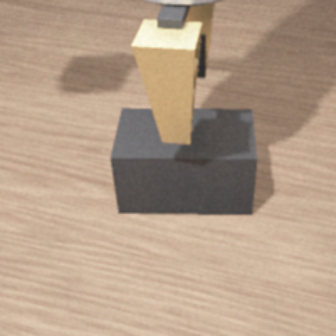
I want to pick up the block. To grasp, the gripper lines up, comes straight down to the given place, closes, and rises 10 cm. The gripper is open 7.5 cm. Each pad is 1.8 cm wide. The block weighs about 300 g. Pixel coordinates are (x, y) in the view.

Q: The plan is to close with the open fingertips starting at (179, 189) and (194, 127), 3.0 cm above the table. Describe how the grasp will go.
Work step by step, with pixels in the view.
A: Way in: clear.
The fingers overlap it by 2.4 cm from their tips.
Width at the pads: 6.3 cm
Once gripped, the pads press on it about 5° from head-on.
Weight: about 300 g
Center of mass: (186, 160), 0.2 cm horizontally from the middle of where it's gripped
The pads can hold that.
Answer: It's held firmly, and lifts cleanly.
